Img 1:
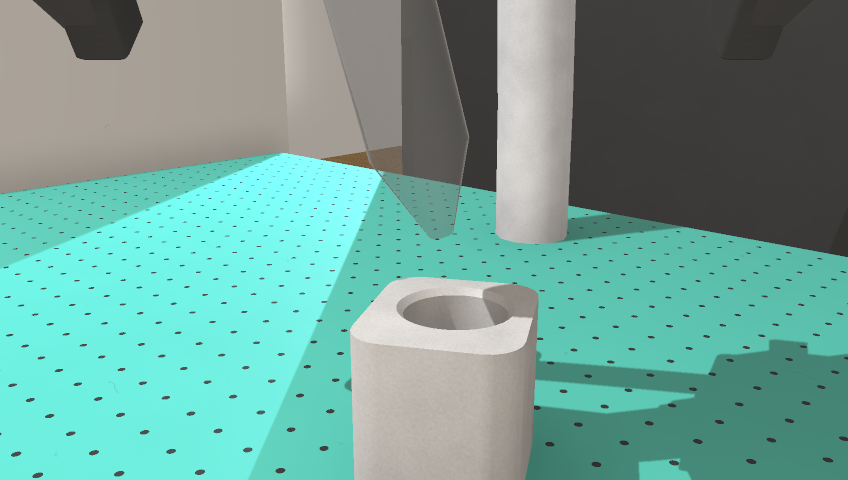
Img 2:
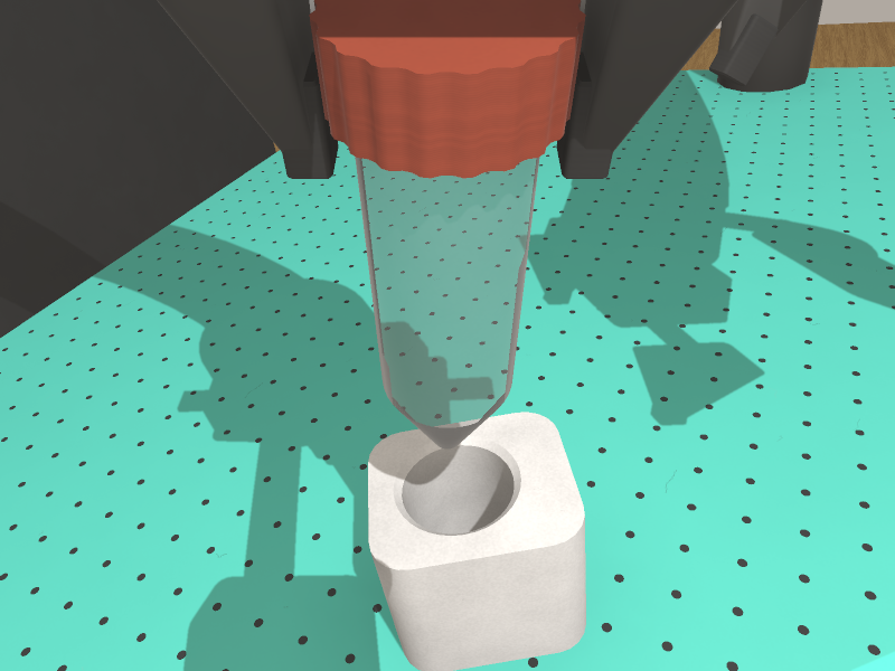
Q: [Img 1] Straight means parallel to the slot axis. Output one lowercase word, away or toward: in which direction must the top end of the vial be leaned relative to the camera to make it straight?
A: away
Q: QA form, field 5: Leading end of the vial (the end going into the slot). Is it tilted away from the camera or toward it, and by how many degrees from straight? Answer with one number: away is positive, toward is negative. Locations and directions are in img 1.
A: 3.3°
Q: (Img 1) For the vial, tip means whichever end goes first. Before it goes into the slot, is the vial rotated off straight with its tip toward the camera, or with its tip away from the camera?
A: It's rotated with its tip away from the camera.
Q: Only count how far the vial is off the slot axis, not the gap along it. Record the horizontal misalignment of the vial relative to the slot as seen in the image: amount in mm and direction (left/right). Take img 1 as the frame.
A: 4.4 mm left
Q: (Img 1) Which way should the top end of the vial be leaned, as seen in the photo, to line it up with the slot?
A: Right
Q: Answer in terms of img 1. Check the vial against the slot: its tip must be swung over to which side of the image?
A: Left
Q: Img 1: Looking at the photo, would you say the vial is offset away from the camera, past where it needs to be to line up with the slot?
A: Yes
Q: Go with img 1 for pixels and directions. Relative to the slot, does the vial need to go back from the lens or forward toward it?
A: Forward toward the lens, 1.0 mm.
